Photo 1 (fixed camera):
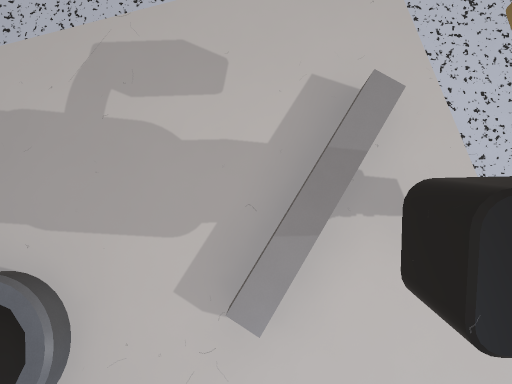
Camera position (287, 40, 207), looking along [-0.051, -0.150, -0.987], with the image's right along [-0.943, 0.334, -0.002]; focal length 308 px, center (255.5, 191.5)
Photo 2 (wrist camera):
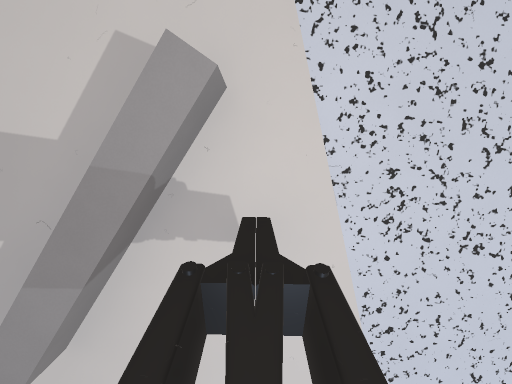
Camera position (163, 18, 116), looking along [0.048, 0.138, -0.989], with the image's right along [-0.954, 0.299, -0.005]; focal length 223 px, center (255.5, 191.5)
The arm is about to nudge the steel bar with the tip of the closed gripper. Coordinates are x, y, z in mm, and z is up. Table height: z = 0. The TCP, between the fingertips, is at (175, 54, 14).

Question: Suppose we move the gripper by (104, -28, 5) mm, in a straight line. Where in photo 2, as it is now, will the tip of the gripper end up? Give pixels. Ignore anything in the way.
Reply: (22, 251)

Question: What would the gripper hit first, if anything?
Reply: The steel bar

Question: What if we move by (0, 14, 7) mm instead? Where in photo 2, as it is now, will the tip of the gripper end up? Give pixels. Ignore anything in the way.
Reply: (264, 271)

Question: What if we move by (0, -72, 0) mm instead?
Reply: (206, 86)

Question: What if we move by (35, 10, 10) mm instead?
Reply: (186, 288)
